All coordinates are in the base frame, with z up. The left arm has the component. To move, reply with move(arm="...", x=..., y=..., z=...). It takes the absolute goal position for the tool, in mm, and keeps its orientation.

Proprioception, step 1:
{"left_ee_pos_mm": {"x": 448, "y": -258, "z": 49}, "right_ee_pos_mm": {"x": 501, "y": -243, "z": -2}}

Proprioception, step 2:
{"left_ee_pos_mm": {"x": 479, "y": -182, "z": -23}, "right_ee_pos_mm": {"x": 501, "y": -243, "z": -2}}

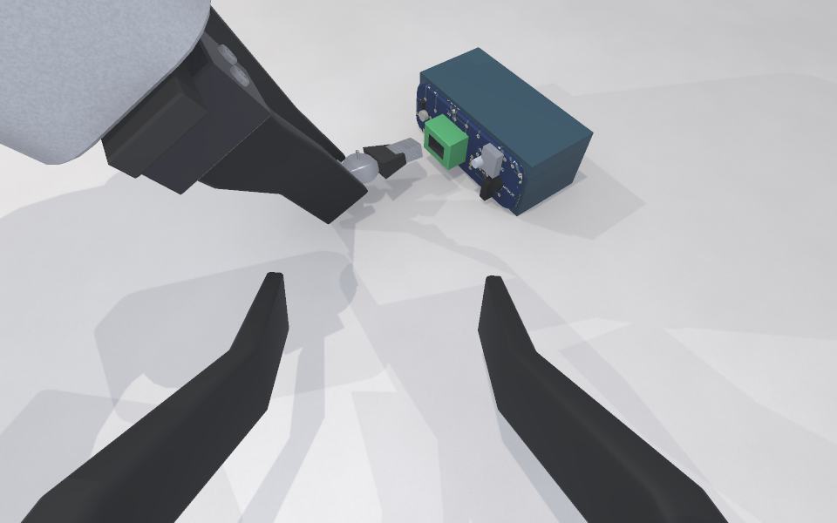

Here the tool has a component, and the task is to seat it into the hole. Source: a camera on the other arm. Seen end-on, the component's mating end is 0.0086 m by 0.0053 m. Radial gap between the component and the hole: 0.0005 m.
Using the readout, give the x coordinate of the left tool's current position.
479
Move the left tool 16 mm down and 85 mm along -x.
move(arm="left", x=394, y=-182, z=-39)
